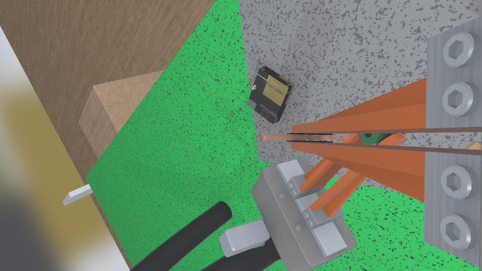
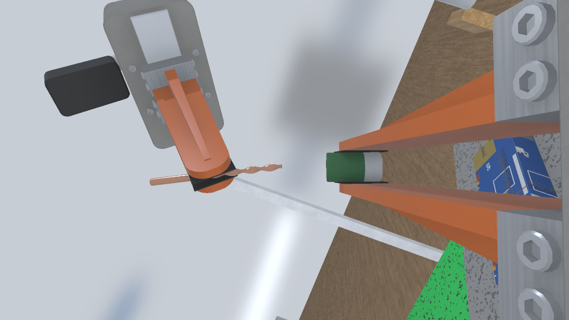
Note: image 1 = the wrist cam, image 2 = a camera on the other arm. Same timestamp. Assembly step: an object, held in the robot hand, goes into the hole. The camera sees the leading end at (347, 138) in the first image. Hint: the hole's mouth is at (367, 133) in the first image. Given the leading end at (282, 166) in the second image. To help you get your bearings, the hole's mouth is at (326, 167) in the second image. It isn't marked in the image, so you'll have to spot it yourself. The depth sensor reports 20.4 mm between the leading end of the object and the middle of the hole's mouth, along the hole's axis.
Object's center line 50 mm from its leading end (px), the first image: (281, 137)
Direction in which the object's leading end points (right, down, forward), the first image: [0.87, 0.02, 0.49]
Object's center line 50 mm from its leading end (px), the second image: (175, 179)
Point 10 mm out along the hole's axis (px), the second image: (304, 167)
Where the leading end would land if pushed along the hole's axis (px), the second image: (326, 165)
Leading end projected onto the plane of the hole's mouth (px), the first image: (365, 136)

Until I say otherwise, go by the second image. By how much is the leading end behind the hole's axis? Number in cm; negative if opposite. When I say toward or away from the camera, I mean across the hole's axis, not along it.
-0.24

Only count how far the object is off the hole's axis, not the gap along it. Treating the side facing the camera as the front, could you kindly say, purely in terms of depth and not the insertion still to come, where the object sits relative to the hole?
In front of it

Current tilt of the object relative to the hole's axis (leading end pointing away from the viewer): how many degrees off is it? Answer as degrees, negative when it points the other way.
3

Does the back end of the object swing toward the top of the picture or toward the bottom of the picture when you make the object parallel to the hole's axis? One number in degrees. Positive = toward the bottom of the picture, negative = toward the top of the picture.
-7

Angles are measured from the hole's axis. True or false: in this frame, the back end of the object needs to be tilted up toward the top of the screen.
True
